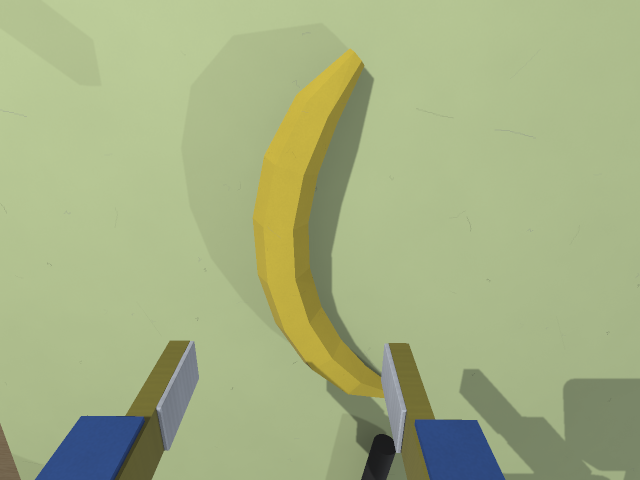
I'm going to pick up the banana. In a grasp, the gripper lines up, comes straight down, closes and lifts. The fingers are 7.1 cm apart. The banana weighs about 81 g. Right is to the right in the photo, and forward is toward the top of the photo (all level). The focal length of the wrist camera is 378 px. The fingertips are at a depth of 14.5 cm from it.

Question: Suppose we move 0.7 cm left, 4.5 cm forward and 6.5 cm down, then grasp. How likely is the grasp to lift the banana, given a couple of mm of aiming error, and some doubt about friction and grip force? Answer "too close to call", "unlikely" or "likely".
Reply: too close to call

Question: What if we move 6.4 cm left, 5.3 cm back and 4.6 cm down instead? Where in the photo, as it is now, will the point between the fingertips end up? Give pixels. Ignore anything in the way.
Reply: (182, 383)

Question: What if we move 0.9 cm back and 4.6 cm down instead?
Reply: (297, 314)

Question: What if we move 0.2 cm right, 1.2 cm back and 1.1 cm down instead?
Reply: (298, 366)

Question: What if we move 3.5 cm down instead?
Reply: (295, 311)

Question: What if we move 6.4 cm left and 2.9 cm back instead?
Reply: (137, 418)

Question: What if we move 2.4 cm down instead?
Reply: (293, 324)

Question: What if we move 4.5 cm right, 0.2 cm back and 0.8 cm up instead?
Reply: (412, 378)
